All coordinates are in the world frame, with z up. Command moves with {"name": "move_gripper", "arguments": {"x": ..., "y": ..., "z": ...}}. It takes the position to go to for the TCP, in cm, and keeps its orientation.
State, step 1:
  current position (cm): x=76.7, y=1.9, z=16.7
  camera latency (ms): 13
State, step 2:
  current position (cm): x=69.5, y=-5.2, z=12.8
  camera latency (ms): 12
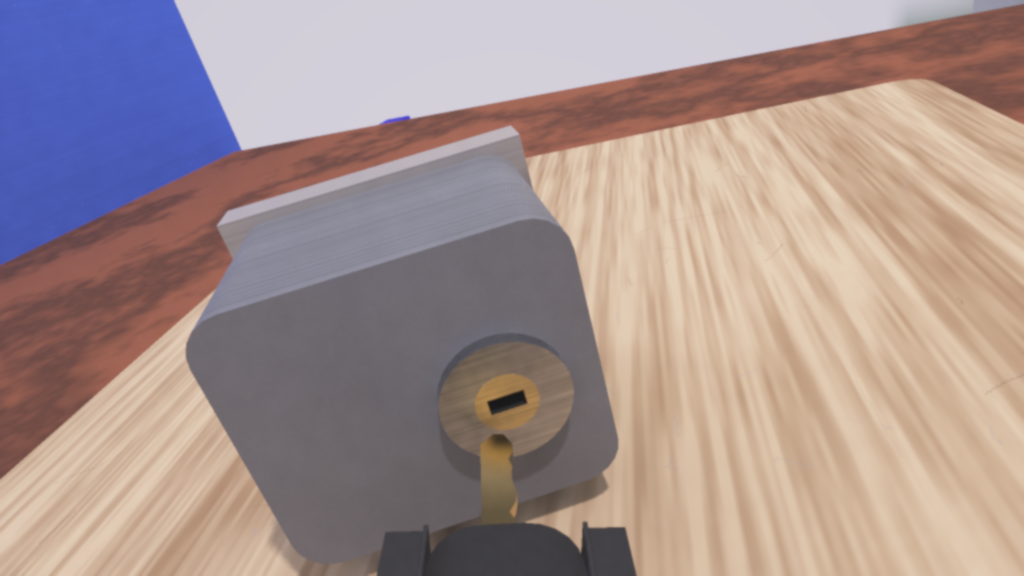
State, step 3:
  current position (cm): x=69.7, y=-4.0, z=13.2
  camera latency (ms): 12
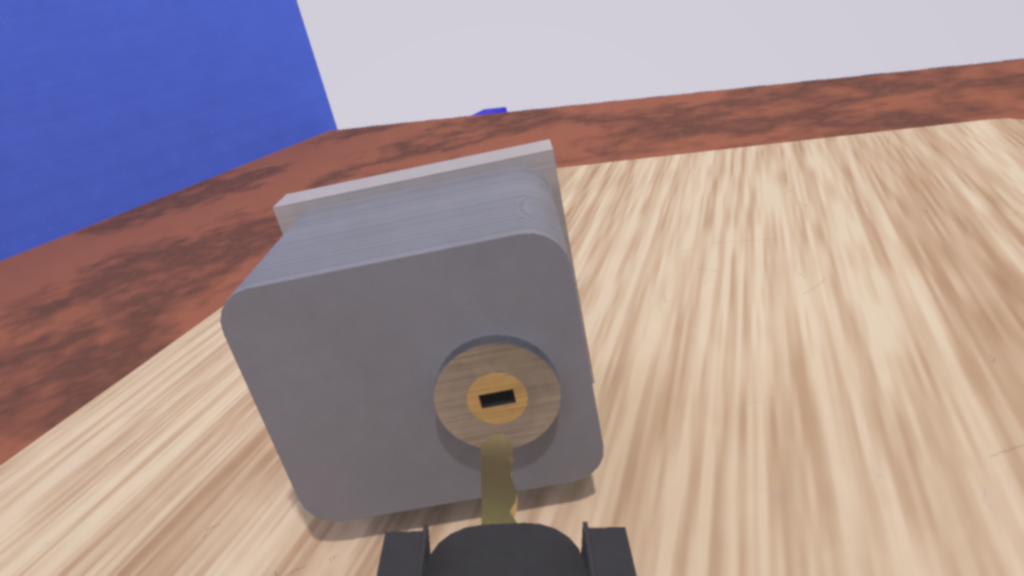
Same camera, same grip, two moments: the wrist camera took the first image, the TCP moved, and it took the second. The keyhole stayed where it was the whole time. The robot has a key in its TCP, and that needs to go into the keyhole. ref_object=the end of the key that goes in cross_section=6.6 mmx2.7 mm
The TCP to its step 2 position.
{"name": "move_gripper", "arguments": {"x": 69.5, "y": -5.2, "z": 12.8}}
